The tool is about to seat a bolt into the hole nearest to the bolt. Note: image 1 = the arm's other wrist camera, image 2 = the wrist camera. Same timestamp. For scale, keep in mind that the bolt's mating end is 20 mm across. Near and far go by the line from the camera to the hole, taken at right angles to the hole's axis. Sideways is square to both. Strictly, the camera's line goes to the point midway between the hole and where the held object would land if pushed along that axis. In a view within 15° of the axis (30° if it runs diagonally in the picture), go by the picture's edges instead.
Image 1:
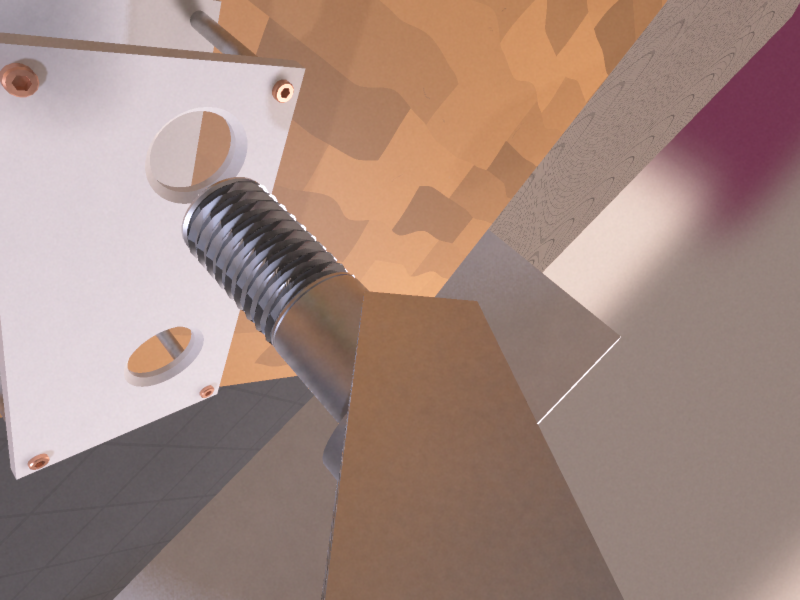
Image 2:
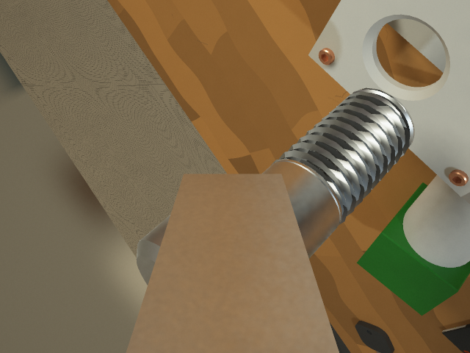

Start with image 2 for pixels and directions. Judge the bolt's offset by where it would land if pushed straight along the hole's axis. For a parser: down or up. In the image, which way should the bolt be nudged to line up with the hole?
up
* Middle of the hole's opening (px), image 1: [199, 158]
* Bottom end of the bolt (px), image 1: [224, 215]
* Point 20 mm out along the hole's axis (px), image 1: [248, 208]
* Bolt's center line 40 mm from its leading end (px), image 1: [349, 348]
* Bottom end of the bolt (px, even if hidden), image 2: [378, 121]
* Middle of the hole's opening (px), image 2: [403, 59]
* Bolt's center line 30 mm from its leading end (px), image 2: [305, 194]
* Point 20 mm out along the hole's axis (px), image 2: [362, 97]
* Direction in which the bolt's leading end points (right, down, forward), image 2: [0.68, -0.58, 0.45]
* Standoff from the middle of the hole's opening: 21.9 mm
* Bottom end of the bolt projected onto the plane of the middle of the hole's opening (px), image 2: [421, 78]
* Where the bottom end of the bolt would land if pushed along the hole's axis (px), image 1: [170, 157]
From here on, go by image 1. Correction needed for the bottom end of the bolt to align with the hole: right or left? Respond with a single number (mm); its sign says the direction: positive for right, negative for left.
4.7
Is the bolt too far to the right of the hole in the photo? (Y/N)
N
